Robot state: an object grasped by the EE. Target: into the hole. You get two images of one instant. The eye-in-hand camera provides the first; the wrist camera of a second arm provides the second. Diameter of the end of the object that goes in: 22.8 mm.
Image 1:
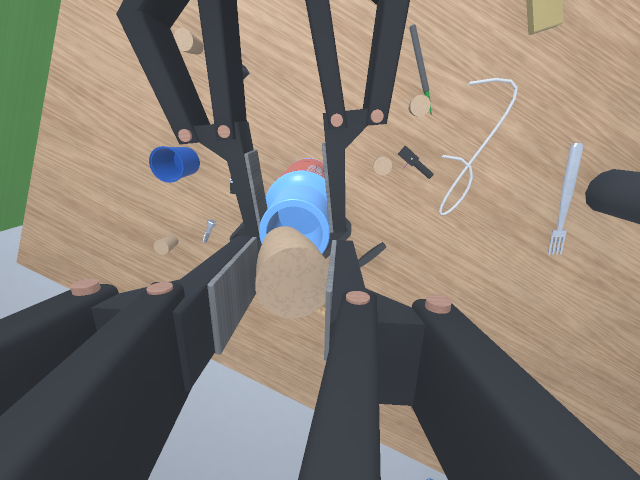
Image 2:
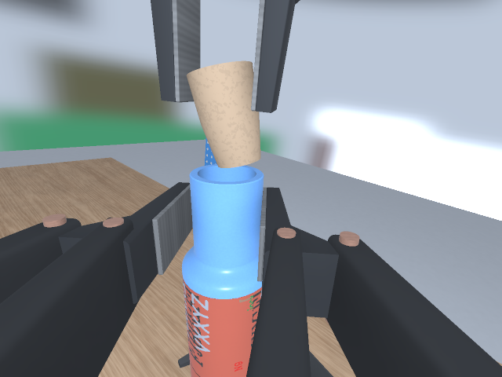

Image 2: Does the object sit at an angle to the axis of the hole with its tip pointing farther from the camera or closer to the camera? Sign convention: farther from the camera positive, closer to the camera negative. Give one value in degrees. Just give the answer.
-2

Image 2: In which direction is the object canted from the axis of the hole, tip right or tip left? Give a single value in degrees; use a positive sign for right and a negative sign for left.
13

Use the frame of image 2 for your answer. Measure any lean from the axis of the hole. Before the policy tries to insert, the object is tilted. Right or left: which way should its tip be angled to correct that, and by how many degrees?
Left, 13 degrees

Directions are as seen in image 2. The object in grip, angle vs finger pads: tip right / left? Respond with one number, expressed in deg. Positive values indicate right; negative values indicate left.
16

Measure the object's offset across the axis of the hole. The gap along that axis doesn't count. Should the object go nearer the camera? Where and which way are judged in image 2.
Yes
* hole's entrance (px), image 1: [294, 234]
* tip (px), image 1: [284, 247]
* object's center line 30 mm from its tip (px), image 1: [293, 278]
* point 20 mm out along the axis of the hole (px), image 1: [289, 251]
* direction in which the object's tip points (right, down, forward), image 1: [-0.23, -0.33, 0.91]
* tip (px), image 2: [239, 161]
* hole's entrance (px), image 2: [227, 172]
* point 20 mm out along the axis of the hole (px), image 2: [227, 120]
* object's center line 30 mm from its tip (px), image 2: [222, 82]
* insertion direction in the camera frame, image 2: [-0.04, 0.93, 0.37]
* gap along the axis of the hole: 3.8 mm
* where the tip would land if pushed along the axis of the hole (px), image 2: [239, 170]
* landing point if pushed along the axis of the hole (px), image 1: [285, 244]
